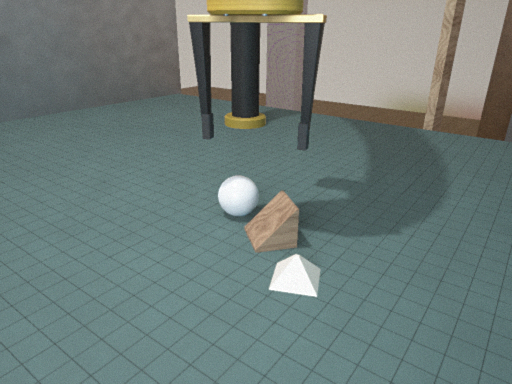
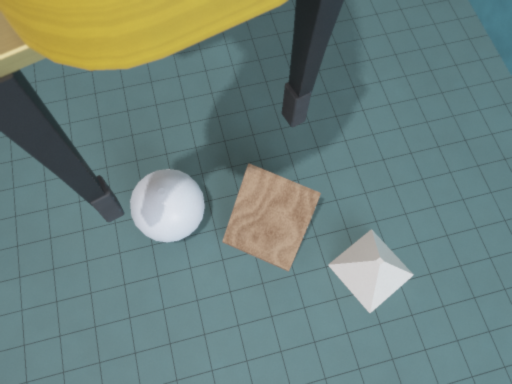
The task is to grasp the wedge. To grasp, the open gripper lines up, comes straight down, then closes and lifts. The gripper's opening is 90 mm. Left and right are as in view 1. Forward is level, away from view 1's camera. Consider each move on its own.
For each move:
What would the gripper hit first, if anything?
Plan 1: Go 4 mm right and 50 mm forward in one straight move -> Nothing
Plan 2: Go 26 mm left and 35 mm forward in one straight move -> Nothing
